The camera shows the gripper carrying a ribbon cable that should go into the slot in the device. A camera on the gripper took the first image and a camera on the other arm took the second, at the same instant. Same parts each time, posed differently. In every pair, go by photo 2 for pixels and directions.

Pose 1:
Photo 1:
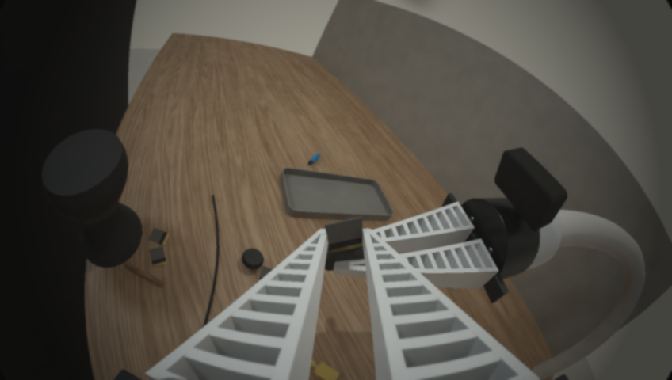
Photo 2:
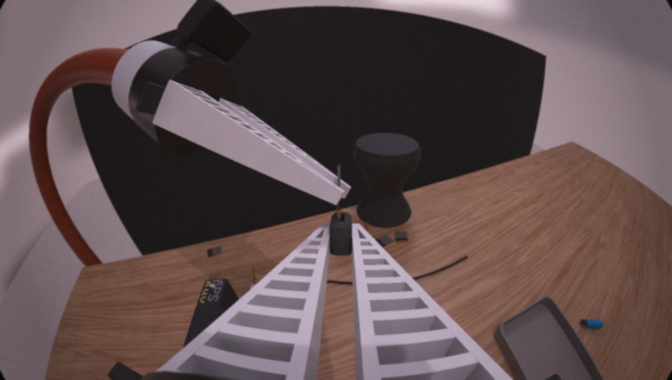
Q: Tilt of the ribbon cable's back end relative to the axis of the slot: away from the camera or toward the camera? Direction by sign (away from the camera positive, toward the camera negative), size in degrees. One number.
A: 3.5
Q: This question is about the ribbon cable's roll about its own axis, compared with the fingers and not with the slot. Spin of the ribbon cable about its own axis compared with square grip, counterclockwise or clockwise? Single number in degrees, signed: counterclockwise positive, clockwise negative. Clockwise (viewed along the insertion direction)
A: 12.5
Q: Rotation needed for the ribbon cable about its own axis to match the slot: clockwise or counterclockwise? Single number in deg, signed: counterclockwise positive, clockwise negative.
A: -3.4
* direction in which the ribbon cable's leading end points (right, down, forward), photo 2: [-0.01, 1.00, 0.03]

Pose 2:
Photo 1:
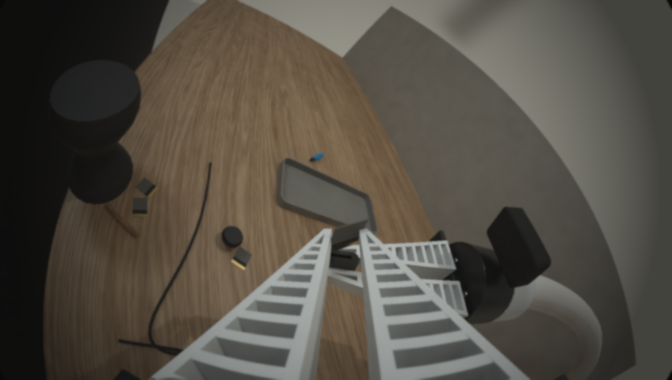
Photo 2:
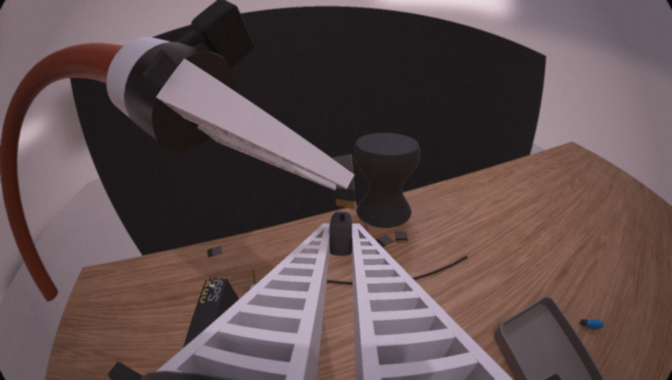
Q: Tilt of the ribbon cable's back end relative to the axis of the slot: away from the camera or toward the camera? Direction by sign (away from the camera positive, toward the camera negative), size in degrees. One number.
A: 0.3
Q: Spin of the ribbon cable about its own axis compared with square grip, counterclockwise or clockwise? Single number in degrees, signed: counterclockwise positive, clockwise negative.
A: 26.4
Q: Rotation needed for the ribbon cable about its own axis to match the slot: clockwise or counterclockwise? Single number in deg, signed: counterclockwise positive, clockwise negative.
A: -27.6
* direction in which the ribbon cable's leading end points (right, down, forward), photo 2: [0.08, 0.99, 0.09]

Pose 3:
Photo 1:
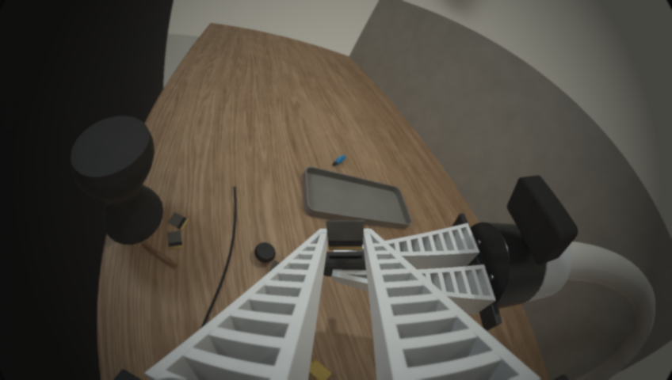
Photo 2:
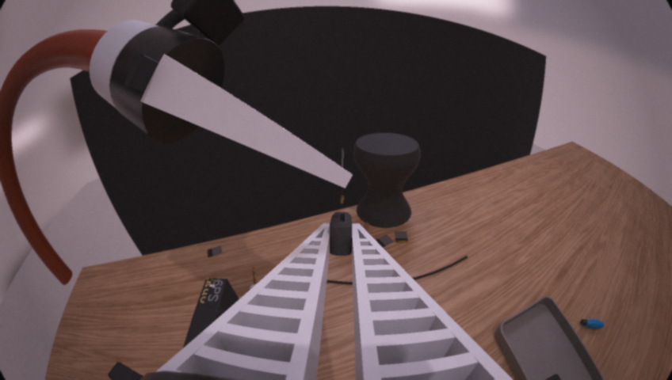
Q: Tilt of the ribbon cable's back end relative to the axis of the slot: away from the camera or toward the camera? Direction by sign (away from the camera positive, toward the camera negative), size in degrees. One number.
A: 0.0
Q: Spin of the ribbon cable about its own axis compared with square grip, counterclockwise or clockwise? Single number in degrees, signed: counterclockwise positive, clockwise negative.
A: 0.0
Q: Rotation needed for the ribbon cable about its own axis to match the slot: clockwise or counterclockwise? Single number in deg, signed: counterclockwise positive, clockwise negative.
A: 0.0
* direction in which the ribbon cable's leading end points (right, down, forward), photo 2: [-0.01, 1.00, 0.09]

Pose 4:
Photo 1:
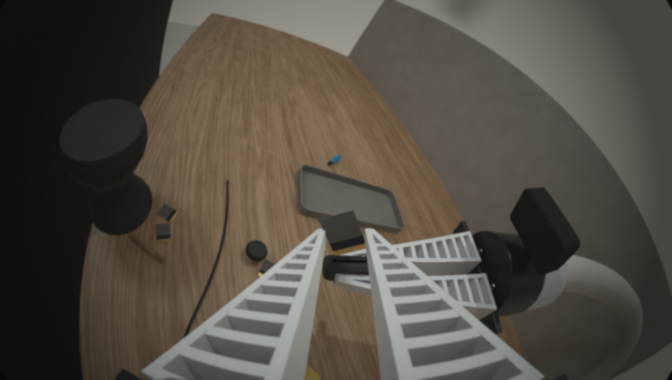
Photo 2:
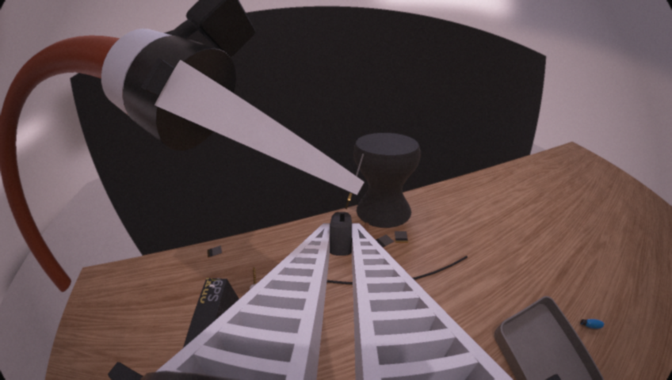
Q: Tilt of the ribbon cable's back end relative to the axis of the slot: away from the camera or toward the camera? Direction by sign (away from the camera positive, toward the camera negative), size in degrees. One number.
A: 23.9
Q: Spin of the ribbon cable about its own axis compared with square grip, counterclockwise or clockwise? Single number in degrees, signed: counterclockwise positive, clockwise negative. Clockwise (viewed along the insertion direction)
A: -2.2
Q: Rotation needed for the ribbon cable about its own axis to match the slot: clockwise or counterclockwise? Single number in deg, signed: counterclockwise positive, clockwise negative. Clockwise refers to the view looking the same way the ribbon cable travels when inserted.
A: 0.0
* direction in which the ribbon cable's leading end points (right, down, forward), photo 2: [-0.30, 0.91, -0.29]

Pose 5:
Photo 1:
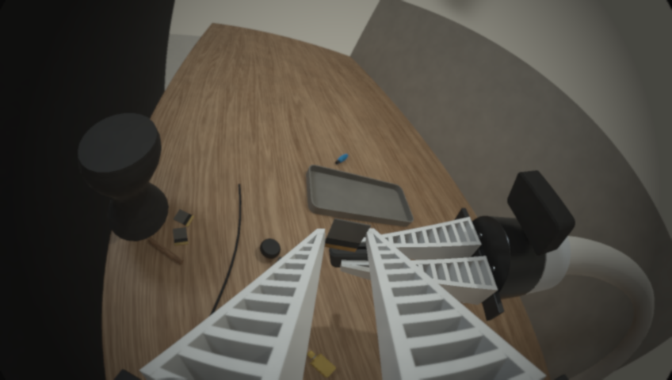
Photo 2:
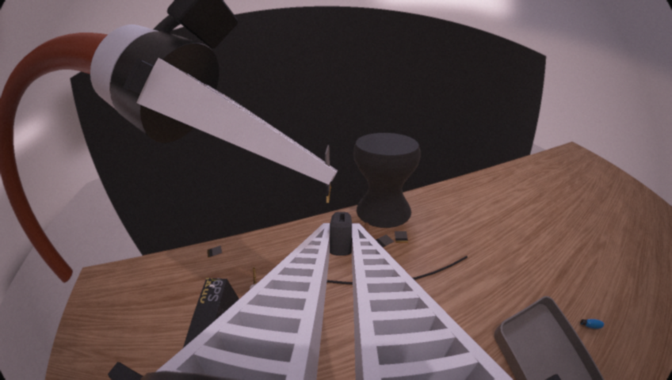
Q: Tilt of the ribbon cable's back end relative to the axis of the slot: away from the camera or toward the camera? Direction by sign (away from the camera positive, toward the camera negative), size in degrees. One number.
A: -17.6
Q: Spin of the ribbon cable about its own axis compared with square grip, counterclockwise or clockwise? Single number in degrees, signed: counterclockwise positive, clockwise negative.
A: -0.2
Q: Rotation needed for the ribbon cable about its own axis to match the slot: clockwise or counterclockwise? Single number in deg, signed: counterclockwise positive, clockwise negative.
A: 0.0
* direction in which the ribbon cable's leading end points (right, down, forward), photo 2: [0.02, 0.92, 0.39]

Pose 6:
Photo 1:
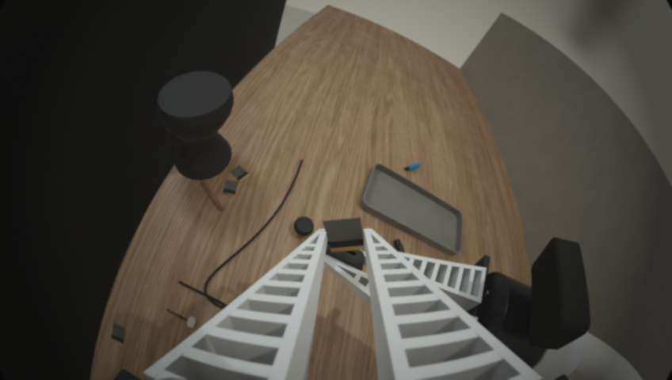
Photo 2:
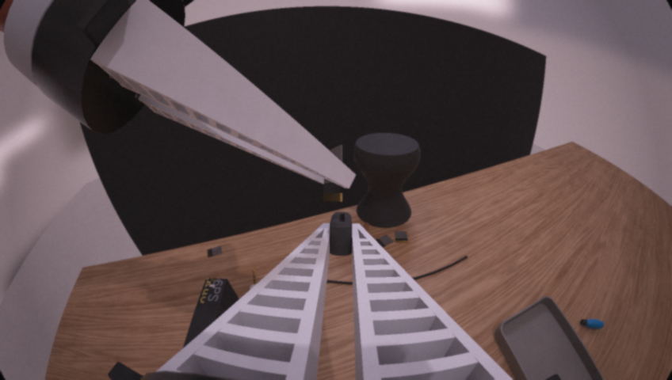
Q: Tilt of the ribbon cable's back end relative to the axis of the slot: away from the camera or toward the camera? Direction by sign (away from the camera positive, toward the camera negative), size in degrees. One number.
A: 8.5
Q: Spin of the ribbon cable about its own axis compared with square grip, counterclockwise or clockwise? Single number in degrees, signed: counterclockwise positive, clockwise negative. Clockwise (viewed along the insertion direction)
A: -0.3
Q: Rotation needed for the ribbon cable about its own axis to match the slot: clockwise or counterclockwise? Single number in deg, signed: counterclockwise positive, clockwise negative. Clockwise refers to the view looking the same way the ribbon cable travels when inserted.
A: -27.4
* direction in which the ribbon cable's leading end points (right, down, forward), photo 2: [-0.01, 1.00, -0.05]
